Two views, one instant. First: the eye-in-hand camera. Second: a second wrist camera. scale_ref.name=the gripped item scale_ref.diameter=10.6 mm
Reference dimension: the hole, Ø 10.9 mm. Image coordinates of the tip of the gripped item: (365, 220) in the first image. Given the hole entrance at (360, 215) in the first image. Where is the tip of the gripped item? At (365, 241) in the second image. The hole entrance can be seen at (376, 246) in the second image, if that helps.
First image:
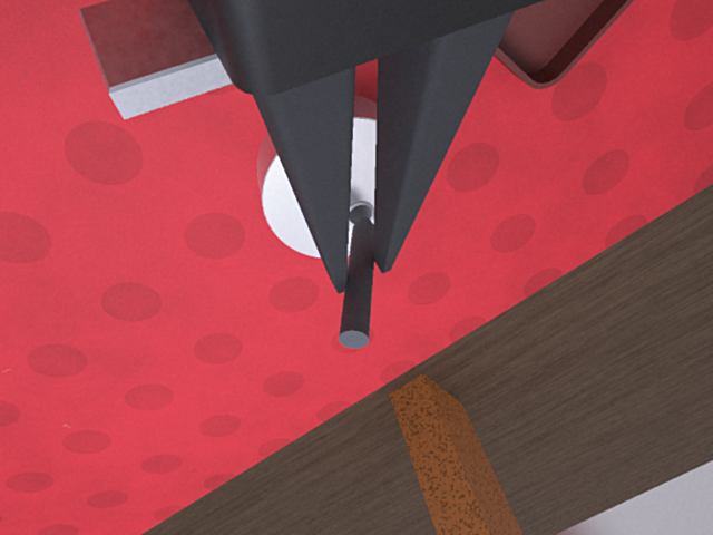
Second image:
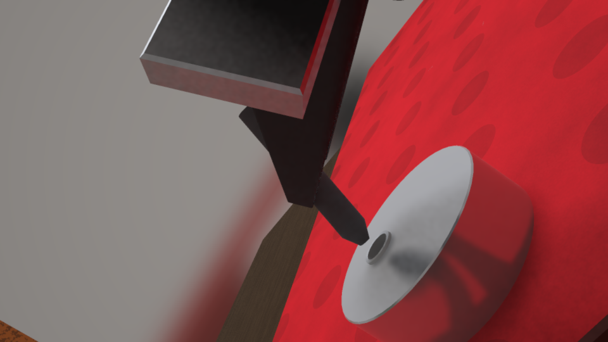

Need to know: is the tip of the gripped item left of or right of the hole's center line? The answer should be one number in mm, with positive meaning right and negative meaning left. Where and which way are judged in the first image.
+1.0
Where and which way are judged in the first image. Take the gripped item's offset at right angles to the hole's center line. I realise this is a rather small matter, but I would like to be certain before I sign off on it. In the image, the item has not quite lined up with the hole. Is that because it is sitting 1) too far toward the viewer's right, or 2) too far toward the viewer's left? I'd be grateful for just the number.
1
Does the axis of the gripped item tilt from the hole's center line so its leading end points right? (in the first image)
yes
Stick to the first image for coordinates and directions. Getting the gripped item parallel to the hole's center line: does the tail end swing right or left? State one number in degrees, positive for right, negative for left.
+18.4
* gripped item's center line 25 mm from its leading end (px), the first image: (361, 261)
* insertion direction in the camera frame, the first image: [-0.24, -0.65, 0.72]
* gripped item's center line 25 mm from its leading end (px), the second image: (319, 188)
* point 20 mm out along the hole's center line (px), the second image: (331, 216)
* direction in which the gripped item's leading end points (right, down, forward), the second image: [0.65, 0.76, -0.04]
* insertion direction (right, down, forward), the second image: [0.82, 0.55, 0.13]
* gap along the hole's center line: 4.7 mm
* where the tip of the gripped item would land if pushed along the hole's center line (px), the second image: (375, 248)
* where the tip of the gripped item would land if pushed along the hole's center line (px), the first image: (362, 214)
